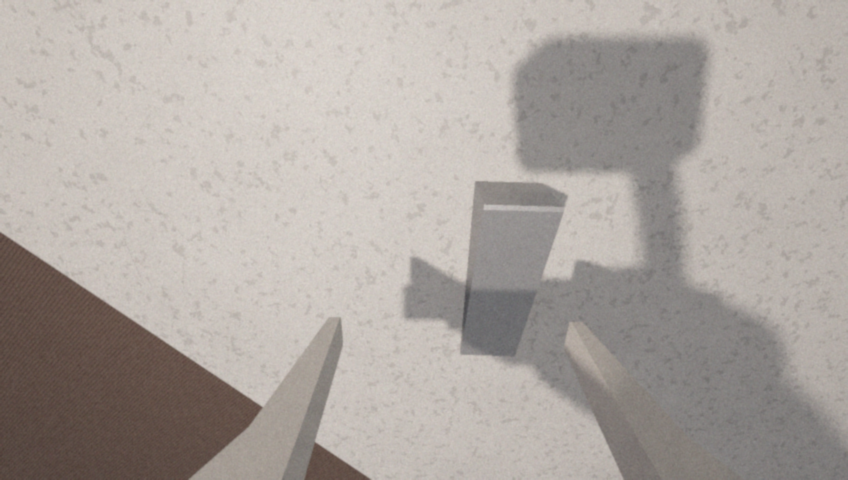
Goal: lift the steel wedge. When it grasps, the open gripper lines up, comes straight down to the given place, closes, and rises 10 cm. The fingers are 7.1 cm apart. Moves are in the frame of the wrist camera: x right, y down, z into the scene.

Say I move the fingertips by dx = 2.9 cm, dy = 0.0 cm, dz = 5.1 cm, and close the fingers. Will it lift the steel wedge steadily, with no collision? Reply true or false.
false

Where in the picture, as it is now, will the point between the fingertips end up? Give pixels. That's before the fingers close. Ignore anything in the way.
(510, 303)
